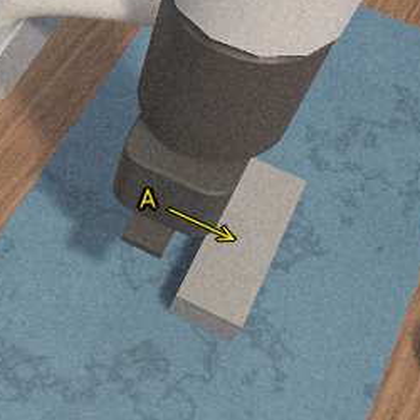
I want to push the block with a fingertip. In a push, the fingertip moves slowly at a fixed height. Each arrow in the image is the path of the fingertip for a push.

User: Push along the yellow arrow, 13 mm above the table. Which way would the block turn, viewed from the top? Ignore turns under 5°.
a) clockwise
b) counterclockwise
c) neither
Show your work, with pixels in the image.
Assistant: The push goes from (169, 209) to (232, 238).
In the image, it goes mostly right.
The center of mass is at (239, 245).
The push's line passes through the center of mass.
Pushing right, through the center of mass, slides it with almost no turn.
Answer: c
